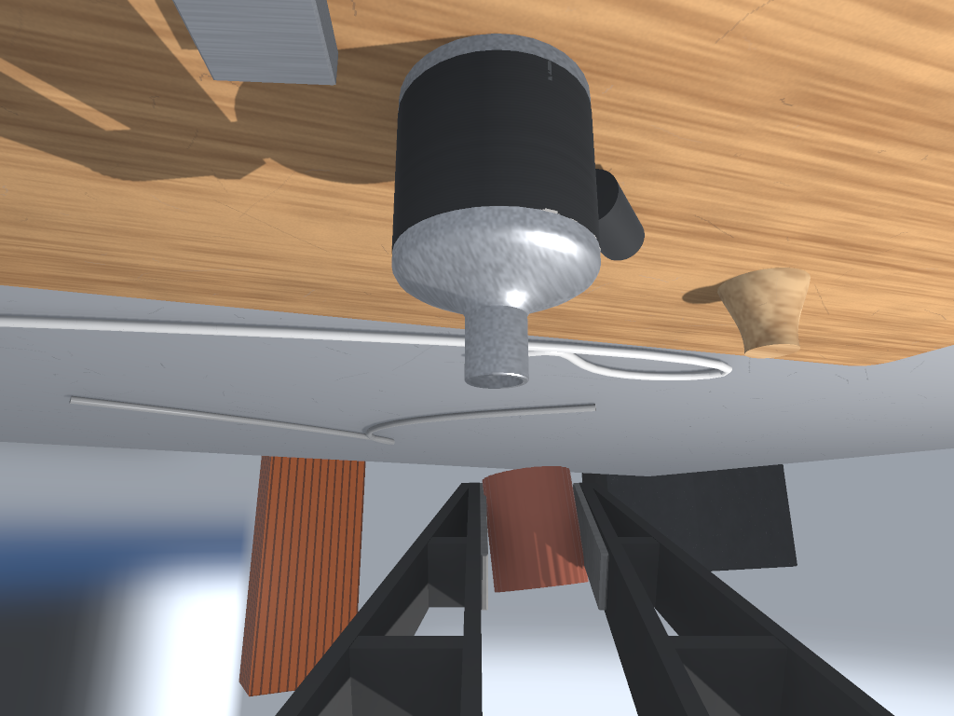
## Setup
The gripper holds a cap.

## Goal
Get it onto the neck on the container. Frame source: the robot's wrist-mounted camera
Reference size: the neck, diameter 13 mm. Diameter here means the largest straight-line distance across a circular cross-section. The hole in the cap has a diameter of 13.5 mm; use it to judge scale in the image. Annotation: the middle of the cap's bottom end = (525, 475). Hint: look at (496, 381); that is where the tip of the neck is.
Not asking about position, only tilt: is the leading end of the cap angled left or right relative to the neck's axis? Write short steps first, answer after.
Leading end at (525, 475)
20 mm back along its center line: (541, 585)
If it were straight, that would be at (528, 586)
The difference has a component of 12.5 px right
At about 5.5 px/mm, that's 12.5 / 5.5 = 2.3 mm
Its tail end leans asin(2.3 / 20) = 7° that way, so its leading end points left
So: left
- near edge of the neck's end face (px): (495, 373)
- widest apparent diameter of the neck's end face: 64 px
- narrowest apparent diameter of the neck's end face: 15 px
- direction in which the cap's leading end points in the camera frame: [-0.11, -0.93, 0.36]
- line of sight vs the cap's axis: 81 degrees
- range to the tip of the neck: 11.7 cm
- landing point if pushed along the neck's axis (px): (523, 382)
